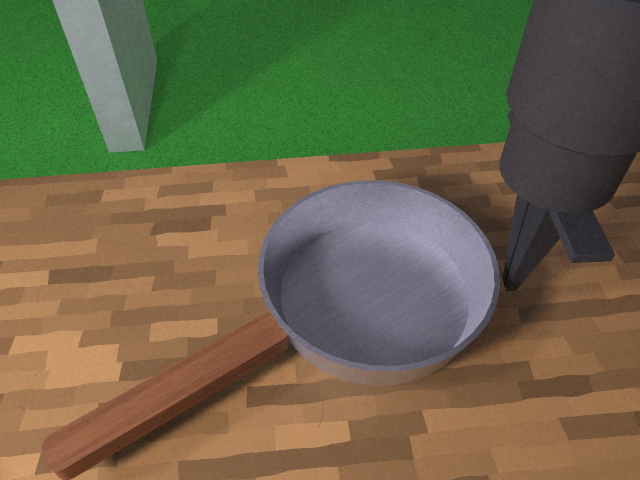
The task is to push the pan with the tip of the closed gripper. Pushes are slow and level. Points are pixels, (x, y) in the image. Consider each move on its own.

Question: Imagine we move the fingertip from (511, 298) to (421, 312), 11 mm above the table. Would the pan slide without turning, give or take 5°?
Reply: No

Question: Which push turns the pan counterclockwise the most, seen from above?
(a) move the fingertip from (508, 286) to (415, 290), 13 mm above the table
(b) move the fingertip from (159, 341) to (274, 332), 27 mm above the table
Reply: (b)

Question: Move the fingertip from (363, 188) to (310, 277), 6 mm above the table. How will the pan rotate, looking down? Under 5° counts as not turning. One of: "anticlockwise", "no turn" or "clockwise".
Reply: anticlockwise

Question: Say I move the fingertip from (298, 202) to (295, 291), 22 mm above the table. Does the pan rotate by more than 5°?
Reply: Yes.

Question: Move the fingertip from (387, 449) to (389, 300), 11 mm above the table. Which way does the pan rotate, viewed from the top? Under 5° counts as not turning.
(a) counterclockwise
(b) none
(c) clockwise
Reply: a

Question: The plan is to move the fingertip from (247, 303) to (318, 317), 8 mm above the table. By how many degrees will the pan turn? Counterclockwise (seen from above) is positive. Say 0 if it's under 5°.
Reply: 7

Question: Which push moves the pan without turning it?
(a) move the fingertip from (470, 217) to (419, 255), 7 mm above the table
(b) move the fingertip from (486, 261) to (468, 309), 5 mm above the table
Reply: (a)

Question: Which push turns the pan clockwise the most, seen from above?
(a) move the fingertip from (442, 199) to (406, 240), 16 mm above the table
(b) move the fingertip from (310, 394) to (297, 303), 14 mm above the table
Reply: (b)

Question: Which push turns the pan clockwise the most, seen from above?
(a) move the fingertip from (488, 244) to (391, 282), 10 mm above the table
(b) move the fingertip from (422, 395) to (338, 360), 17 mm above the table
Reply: (b)
